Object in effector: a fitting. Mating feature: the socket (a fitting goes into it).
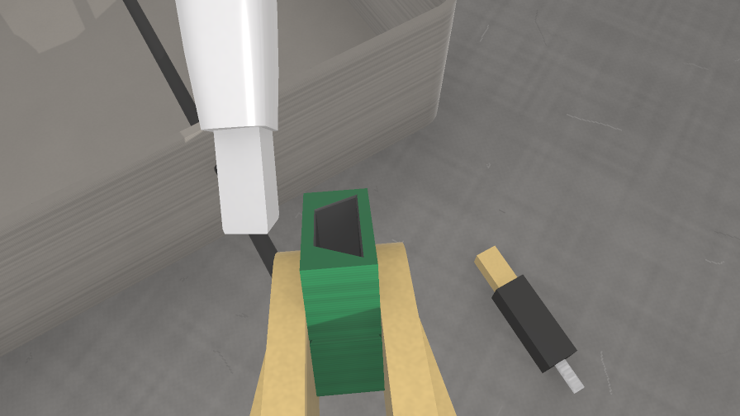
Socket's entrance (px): x=336, y=225
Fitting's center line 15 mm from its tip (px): x=240, y=98
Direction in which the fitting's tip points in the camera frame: [0.07, 0.99, 0.10]
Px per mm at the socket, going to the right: 6.8
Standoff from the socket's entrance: 9.7 mm
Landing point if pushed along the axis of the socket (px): x=263, y=291
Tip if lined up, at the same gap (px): x=331, y=166

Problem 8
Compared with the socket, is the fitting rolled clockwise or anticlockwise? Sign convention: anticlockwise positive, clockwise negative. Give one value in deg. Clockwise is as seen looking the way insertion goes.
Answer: 1

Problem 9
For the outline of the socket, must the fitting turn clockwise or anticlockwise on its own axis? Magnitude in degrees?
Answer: 1° clockwise

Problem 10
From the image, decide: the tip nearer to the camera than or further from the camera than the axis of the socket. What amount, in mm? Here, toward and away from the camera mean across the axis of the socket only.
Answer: 13.3 mm nearer

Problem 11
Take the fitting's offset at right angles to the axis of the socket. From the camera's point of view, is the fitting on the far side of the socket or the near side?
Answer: The near side

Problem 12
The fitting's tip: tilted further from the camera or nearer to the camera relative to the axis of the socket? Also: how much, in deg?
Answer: 25° nearer

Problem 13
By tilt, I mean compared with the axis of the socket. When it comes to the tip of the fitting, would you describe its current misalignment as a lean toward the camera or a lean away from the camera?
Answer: Toward
